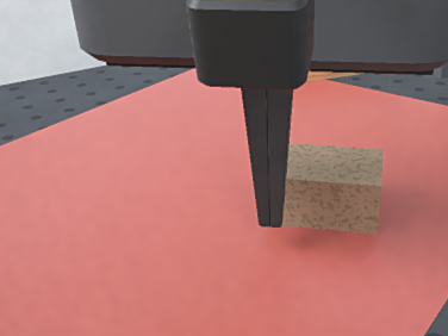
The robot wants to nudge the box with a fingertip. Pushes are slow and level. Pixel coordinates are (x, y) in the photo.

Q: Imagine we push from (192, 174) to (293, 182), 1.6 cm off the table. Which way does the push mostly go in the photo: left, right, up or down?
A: right

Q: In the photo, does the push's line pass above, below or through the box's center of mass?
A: Through it

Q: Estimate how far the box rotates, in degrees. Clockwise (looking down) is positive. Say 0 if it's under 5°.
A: 0
